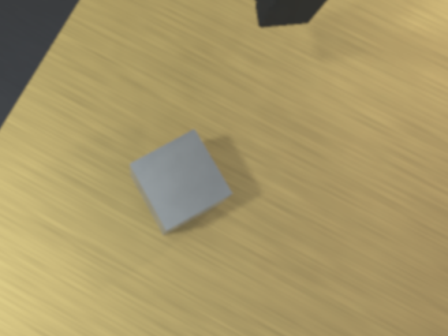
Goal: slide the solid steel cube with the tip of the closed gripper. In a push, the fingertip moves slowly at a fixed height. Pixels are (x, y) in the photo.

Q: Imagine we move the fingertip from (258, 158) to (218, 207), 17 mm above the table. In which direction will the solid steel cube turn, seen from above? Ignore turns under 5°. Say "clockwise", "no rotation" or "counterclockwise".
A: clockwise
